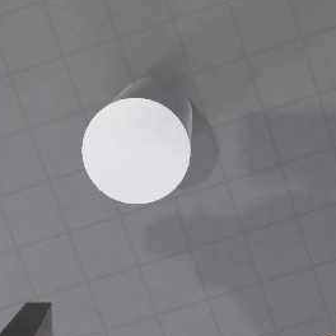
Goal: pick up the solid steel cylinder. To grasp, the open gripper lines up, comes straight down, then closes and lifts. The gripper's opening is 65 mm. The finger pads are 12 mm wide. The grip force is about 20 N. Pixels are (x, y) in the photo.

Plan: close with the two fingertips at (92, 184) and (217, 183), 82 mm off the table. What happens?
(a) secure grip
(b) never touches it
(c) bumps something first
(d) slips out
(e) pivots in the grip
d
